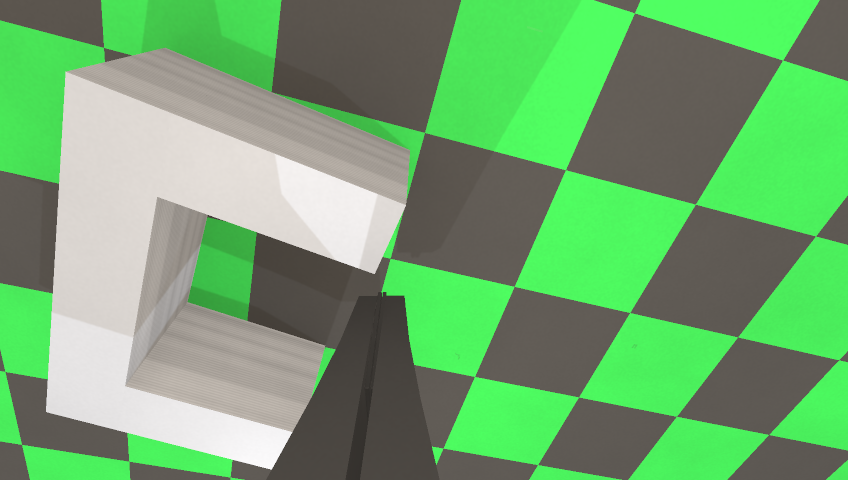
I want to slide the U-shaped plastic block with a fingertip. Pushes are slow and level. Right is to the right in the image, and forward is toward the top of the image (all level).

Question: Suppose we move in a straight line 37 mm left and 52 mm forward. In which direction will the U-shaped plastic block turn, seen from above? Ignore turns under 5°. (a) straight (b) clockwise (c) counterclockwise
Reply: c

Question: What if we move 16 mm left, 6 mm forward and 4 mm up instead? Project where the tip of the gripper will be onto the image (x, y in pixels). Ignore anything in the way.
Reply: (311, 308)
